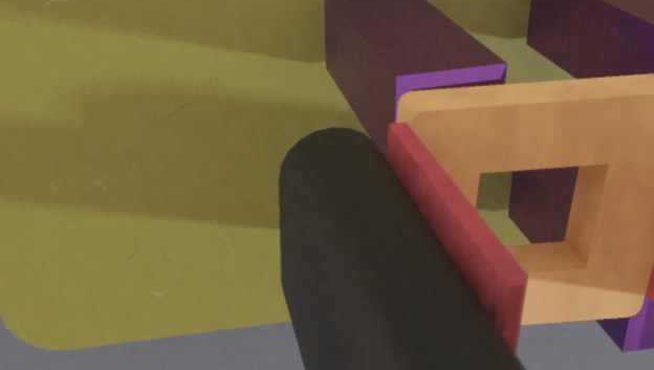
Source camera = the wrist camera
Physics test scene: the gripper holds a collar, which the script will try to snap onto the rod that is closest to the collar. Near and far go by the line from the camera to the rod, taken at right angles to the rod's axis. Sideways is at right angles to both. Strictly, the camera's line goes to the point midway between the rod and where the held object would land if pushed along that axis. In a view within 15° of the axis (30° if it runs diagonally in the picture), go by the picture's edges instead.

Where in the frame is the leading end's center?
(515, 197)
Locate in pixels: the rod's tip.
(452, 125)
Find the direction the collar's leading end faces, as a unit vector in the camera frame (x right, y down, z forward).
[-0.04, -0.47, 0.88]
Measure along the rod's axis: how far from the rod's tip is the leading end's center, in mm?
4.5 mm
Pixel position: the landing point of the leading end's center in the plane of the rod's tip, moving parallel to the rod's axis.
(495, 175)
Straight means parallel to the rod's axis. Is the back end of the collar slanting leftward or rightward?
It slants leftward.
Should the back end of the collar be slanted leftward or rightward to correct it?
It should be slanted rightward.
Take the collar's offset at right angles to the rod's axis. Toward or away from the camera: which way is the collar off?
Away from the camera
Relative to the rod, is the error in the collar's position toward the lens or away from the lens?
Away from the lens
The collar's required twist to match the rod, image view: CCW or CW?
CCW
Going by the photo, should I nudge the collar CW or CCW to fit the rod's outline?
Nudge it 1.8° CCW.
